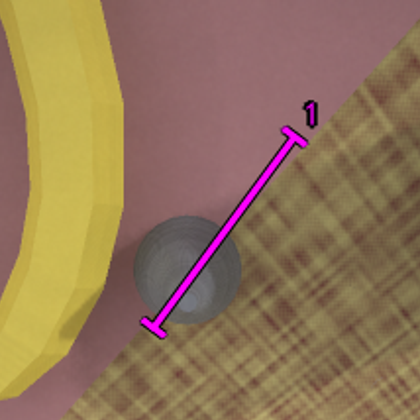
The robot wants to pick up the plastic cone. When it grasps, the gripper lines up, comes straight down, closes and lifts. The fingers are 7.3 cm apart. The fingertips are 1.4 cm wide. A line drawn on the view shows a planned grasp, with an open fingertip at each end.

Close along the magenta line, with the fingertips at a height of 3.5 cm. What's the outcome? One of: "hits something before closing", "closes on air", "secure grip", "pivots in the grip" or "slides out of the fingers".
secure grip
